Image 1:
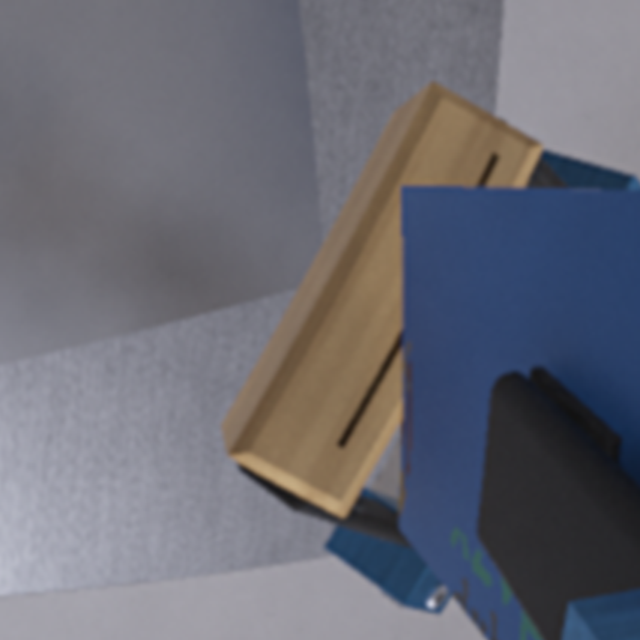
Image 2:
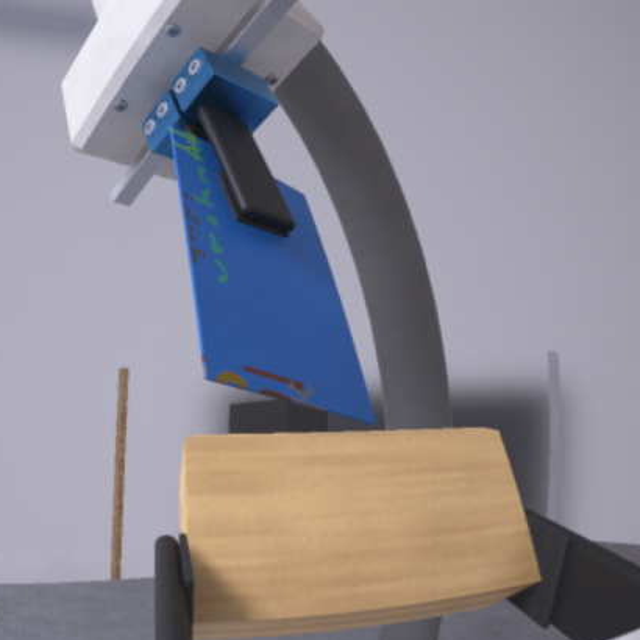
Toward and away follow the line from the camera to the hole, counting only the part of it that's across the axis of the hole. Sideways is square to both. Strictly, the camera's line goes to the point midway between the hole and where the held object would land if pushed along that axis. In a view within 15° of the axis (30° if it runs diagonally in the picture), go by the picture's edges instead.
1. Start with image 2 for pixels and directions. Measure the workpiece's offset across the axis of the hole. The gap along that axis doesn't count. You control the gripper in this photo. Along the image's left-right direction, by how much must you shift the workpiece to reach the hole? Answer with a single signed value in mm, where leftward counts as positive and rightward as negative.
-9.5 mm
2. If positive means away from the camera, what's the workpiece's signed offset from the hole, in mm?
-3.9 mm
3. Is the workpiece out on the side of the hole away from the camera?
No
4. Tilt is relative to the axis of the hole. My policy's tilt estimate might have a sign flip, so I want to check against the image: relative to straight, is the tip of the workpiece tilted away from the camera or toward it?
The tip is tilted away from the camera.
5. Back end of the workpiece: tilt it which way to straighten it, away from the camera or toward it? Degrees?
Away from the camera, 6°
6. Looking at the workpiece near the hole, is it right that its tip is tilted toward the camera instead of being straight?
No
